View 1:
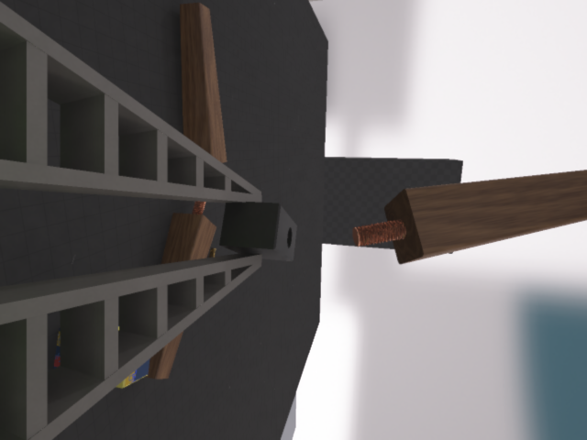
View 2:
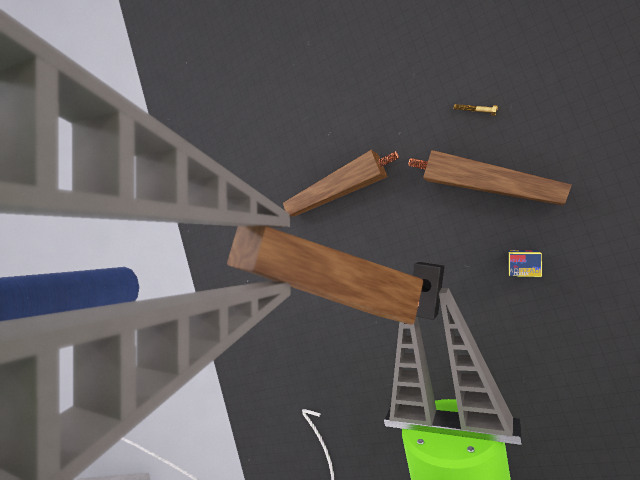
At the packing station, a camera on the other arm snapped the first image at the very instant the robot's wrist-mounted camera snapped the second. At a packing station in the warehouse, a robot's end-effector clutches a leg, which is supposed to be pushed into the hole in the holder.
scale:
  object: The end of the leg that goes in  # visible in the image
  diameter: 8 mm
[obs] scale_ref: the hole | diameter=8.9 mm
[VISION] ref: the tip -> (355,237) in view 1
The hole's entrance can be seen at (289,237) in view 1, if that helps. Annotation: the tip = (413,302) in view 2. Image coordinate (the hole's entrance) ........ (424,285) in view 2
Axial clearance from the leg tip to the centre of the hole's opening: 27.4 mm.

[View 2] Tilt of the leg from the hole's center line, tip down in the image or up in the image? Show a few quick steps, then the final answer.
Tip at (413,302)
50 mm back along its center line: (368,287)
If it were straight, that would be at (391,318)
The difference has a component of 27.8 px up in the image
At about 2.05 px/mm, that's 27.8 / 2.05 = 13.6 mm
Its tail end leans asin(13.6 / 50) = 16° that way, so its tip points down in the image
Answer: down
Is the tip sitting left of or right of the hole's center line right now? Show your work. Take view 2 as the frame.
Tip at (413,302), hole at (424,285)
Gap along the axis ≈ 27.4 mm
Pushed straight in, it lands at (421,296)
Its miss has a component of 2.7 px left
Scale that way ≈ 1.54 px/mm
Offset = 2.7 / 1.54 = 1.8 mm
Answer: left
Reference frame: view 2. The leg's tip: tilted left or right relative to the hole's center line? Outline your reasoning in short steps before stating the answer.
Tip at (413,302)
50 mm back along its center line: (368,287)
If it were straight, that would be at (391,318)
The difference has a component of 25.3 px left
At about 1.99 px/mm, that's 25.3 / 1.99 = 12.7 mm
Its tail end leans asin(12.7 / 50) = 15° that way, so its tip points right
Answer: right
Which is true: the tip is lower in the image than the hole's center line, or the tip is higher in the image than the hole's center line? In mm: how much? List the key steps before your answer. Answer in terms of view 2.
Tip at (413,302), hole at (424,285)
Gap along the axis ≈ 27.4 mm
Pushed straight in, it lands at (421,296)
Its miss has a component of 11.2 px down in the image
Scale that way ≈ 1.51 px/mm
Offset = 11.2 / 1.51 = 7.4 mm
Answer: lower, 7.4 mm
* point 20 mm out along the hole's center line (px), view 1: (337,241)
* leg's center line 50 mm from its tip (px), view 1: (476,215)
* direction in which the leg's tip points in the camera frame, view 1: [-0.98, 0.16, -0.10]
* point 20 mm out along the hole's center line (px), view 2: (418,288)
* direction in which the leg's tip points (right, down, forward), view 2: [0.63, 0.27, 0.72]
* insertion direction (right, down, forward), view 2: [0.44, 0.00, 0.90]
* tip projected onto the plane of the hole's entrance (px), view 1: (286,232)
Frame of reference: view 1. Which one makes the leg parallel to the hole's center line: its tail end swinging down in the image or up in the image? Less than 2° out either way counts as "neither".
down
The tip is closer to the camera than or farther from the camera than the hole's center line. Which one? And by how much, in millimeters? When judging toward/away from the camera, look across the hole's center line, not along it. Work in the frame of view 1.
closer, 7.3 mm
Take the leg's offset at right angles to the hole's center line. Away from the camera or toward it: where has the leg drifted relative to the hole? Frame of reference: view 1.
Toward it
